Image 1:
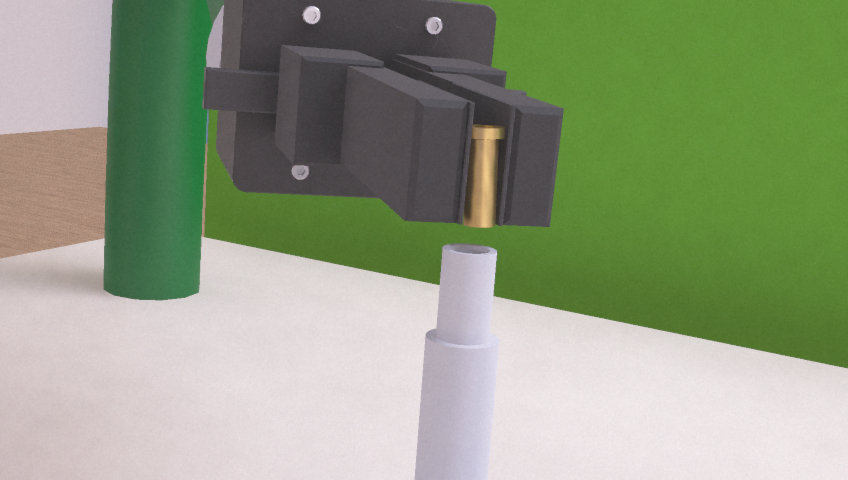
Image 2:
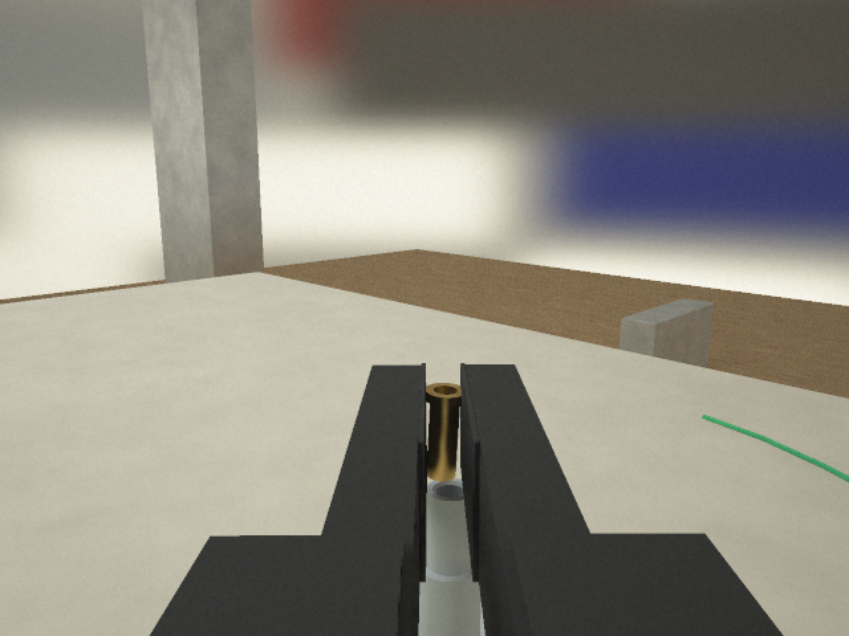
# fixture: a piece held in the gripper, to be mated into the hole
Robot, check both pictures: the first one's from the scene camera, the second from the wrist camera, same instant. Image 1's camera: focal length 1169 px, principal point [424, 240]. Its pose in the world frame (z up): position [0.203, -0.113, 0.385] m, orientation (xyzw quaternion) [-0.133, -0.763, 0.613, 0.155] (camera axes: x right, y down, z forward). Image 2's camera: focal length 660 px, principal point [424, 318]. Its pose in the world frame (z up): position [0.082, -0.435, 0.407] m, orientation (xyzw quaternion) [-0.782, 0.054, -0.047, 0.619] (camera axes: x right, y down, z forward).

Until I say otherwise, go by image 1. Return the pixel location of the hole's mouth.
[469, 249]
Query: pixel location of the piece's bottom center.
[479, 224]
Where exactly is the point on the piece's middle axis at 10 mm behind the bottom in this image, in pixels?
[481, 172]
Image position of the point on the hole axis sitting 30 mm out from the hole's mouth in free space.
[482, 91]
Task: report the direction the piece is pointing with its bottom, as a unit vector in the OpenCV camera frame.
[-0.03, 0.98, 0.18]
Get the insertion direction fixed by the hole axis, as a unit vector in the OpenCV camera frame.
[-0.07, 0.98, 0.20]
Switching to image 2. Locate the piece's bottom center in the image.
[441, 474]
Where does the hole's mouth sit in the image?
[450, 489]
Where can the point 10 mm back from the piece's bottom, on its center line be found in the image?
[443, 430]
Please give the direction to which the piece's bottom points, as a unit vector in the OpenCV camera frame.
[-0.04, 0.96, 0.26]
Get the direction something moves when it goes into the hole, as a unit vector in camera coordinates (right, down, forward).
[-0.01, 0.97, 0.23]
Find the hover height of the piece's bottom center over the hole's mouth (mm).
4.4
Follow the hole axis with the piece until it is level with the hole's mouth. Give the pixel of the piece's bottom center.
[440, 493]
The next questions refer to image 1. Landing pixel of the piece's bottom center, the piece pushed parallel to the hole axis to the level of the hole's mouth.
[477, 247]
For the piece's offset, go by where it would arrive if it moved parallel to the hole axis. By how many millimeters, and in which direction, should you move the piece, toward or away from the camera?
2.5 mm toward the camera
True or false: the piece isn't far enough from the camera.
False
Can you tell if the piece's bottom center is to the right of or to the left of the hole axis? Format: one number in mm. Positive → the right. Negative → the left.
+1.4
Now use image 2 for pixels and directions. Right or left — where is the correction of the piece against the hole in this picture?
Right
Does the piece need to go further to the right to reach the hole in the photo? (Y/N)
Y
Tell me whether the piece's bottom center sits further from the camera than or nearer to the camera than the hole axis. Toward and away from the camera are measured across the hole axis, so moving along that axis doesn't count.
Nearer
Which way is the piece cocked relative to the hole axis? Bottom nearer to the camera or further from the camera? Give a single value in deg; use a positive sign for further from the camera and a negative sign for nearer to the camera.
+2
